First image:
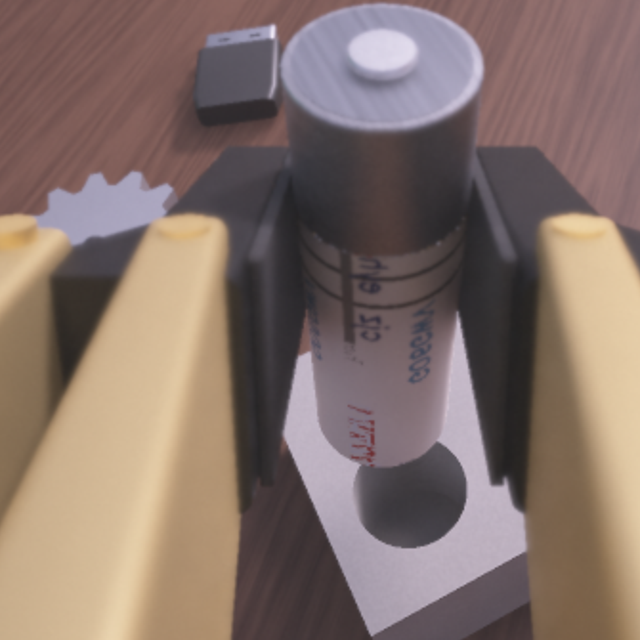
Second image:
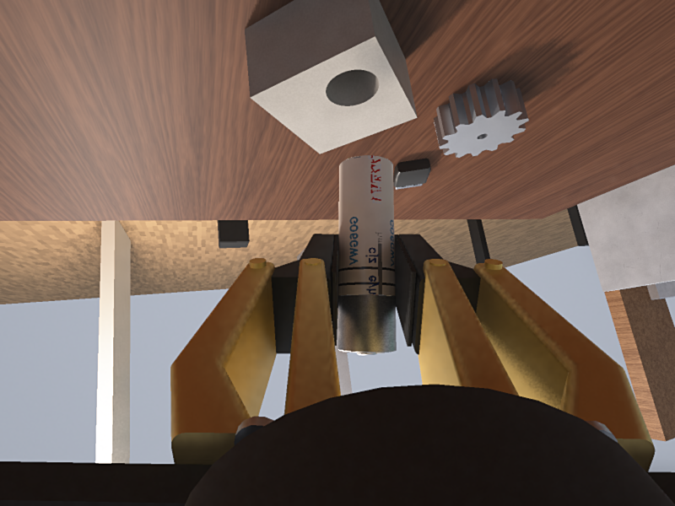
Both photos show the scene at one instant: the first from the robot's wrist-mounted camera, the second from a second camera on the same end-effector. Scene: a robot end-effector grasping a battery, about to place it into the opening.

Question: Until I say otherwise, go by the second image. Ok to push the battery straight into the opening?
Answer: Not yet. Tilt the battery's tail end 8 degrees to the right and 3 degrees toward the viewer, pivoting on its tip. Shift the battery 0.5 mm to the left. Then push it straight in.
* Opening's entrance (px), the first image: (409, 489)
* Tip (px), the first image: (382, 408)
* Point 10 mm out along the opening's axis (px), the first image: (403, 468)
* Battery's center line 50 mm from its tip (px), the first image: (382, 194)
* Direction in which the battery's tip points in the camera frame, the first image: [0.00, 0.68, 0.74]
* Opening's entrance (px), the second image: (352, 89)
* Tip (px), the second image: (366, 166)
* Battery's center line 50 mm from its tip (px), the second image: (366, 294)
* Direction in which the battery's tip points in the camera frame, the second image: [0.01, -0.99, 0.17]
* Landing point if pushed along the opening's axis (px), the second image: (353, 88)
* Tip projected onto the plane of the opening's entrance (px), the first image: (406, 490)
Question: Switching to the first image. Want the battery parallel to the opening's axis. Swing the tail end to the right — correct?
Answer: No
